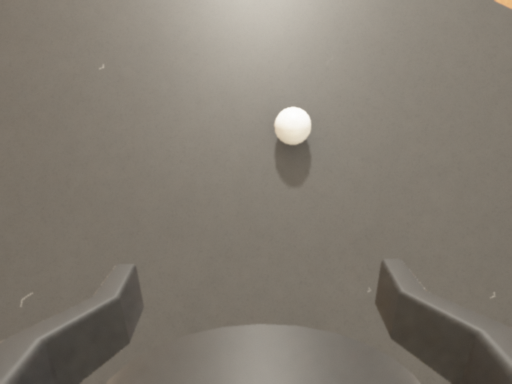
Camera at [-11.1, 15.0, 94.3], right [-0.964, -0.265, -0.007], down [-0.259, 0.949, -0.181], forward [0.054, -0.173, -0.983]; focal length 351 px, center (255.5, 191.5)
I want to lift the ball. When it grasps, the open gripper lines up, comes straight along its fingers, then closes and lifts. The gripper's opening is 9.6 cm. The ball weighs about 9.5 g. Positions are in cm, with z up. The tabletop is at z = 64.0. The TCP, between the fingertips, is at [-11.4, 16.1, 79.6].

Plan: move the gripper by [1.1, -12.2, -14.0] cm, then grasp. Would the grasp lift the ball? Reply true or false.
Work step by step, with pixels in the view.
Open fingertips: [227, 128] and [339, 126]
Their height above the table: 1.6 cm
Way in: clear.
The fingers overlap it by 1.4 cm from their tips.
Width at the pads: 3.0 cm
Once gripped, the pads press on it about 5° from head-on.
Weight: about 9.5 g
Center of mass: [292, 126]
The pads can hold that.
Answer: true
